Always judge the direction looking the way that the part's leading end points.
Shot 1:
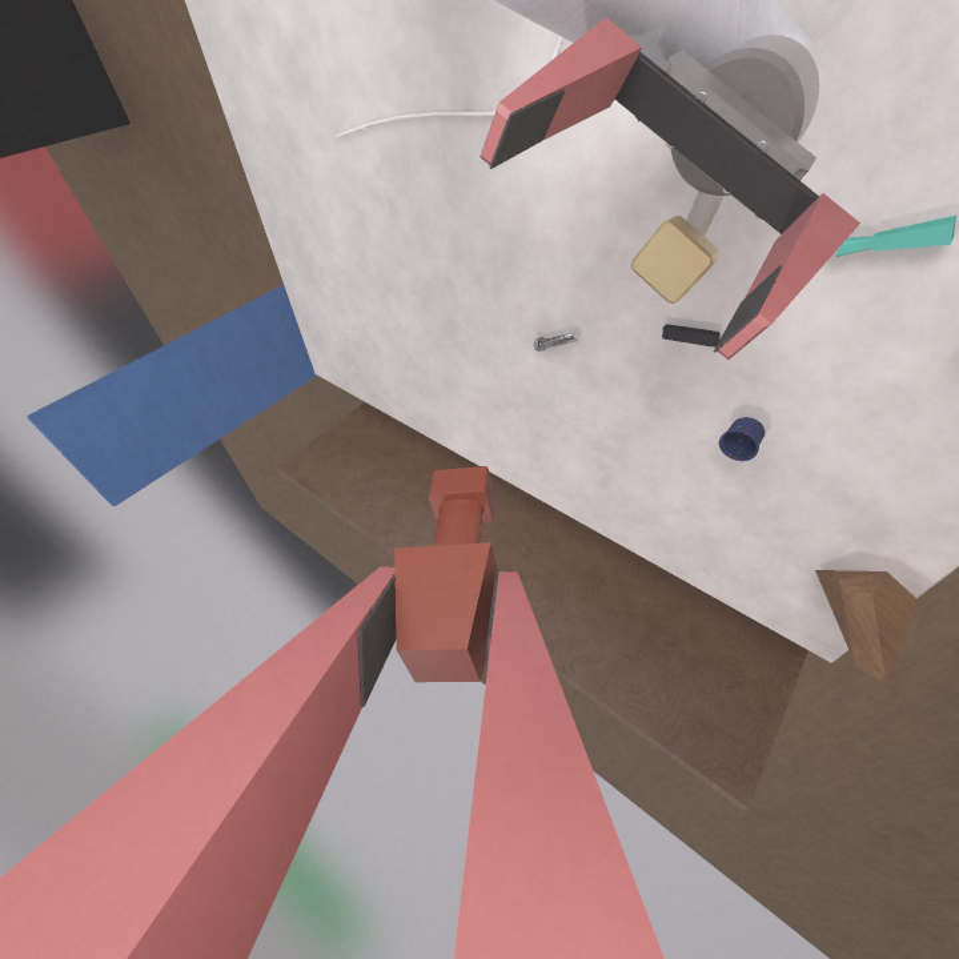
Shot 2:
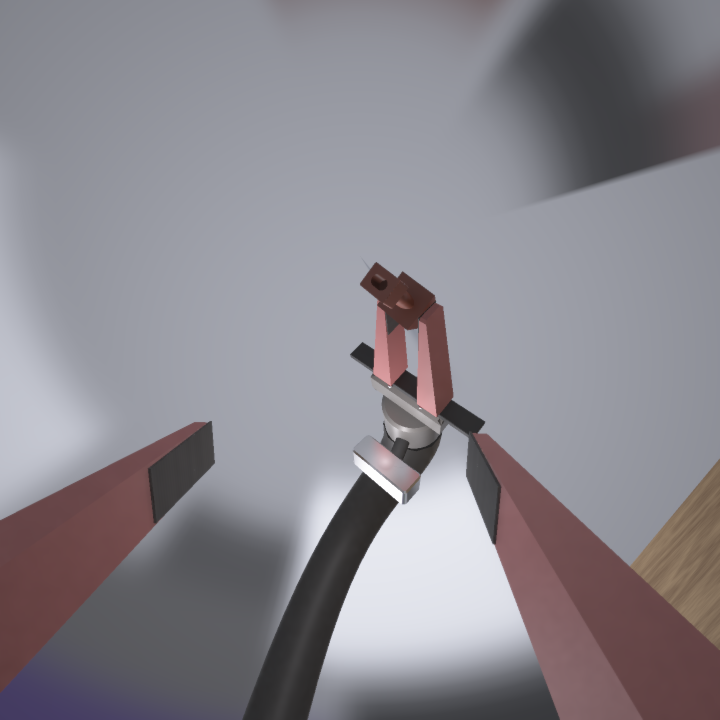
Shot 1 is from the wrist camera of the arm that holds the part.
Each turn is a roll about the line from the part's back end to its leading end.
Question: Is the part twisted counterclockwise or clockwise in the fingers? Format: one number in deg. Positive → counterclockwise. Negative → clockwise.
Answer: 8.5

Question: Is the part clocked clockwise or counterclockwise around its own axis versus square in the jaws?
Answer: counterclockwise
